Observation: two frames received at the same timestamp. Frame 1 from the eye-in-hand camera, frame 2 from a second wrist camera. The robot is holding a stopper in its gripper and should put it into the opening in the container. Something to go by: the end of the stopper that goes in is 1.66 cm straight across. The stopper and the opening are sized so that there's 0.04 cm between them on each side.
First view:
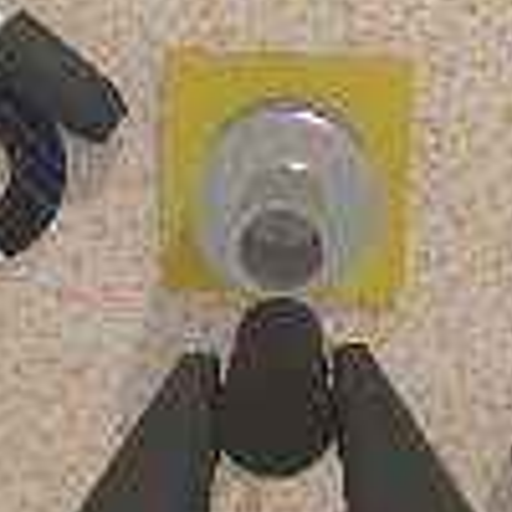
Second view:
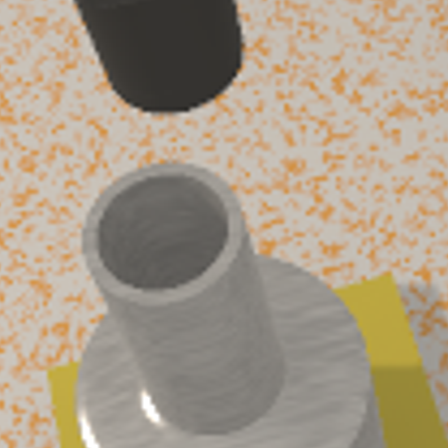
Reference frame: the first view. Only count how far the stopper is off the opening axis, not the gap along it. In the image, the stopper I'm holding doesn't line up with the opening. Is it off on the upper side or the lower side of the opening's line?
lower
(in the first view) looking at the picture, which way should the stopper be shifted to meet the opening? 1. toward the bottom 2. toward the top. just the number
2
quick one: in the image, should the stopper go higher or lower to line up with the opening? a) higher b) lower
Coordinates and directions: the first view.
a
